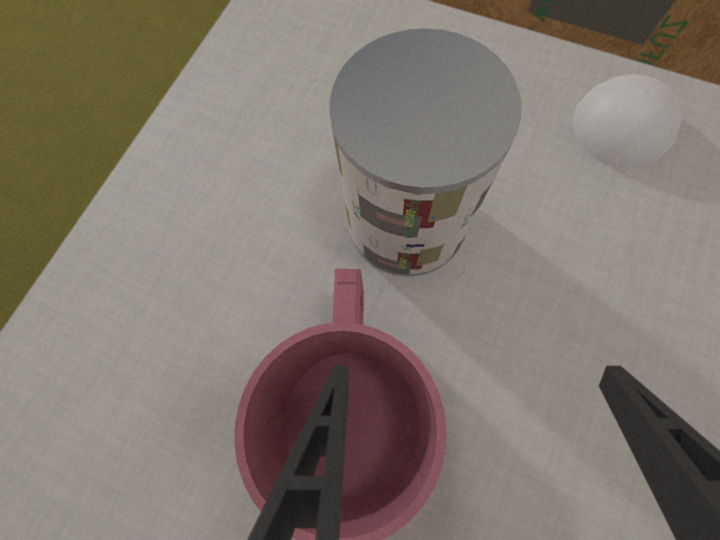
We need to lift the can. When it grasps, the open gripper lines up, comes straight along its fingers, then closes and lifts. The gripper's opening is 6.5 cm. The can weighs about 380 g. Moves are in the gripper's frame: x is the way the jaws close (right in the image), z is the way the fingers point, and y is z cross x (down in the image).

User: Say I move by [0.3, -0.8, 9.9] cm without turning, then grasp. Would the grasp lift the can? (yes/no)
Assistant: no

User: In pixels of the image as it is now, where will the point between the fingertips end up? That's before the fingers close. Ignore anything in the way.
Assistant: [439, 197]

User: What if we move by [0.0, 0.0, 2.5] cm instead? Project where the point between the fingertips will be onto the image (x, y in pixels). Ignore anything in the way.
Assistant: [457, 314]

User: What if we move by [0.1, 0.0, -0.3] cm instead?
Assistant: [479, 382]
